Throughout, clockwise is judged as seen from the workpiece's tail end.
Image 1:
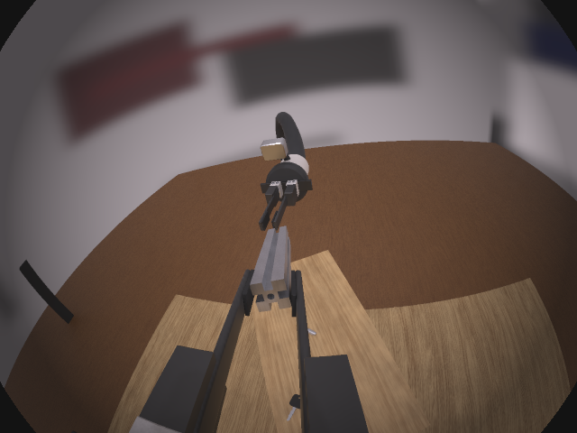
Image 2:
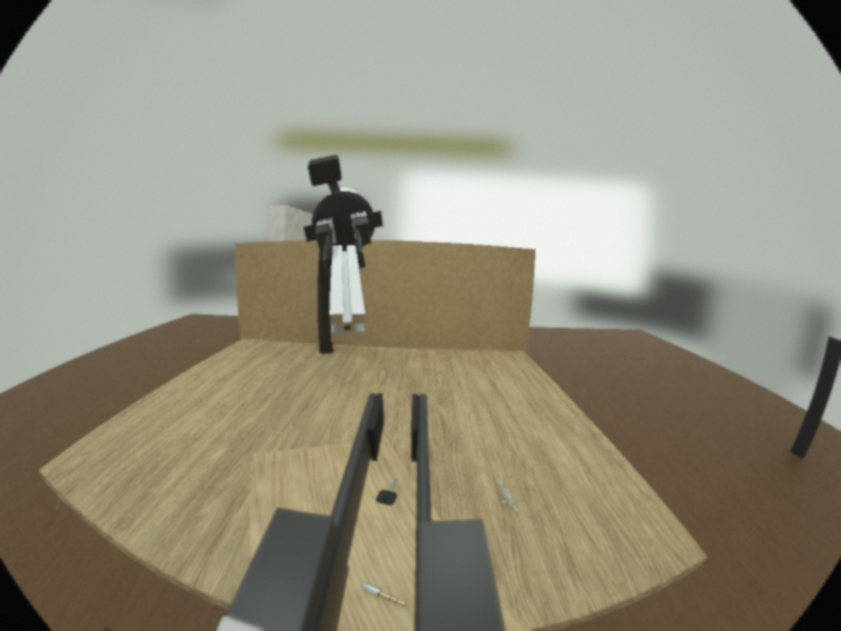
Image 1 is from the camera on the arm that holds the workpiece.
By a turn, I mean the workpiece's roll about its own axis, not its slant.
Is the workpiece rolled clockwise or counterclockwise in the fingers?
counterclockwise

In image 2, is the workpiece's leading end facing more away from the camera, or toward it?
toward

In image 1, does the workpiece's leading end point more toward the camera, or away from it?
away

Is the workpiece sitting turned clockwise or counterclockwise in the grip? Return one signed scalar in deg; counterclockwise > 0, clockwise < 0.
13
